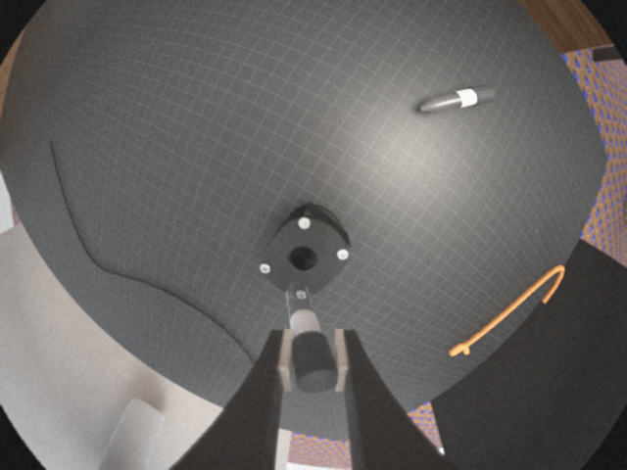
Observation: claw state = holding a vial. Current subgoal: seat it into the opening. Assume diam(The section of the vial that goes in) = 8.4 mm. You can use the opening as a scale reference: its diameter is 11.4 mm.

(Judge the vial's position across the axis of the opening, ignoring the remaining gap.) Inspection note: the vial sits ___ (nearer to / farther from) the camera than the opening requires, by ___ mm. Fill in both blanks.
Farther from, 6.2 mm

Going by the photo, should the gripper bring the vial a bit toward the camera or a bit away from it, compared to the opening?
A bit toward the camera, 6.2 mm.

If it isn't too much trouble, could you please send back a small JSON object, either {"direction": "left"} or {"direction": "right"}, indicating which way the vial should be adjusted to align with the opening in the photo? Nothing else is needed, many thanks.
{"direction": "right"}

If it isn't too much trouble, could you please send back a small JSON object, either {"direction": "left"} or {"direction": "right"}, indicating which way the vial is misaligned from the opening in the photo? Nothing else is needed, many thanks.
{"direction": "left"}

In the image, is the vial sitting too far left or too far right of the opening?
Left

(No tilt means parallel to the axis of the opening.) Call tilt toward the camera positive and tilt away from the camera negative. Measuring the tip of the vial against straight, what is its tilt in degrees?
-5.5°

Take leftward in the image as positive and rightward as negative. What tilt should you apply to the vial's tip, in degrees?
-13.4°

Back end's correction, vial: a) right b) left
b

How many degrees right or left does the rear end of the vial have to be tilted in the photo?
13.4° left.
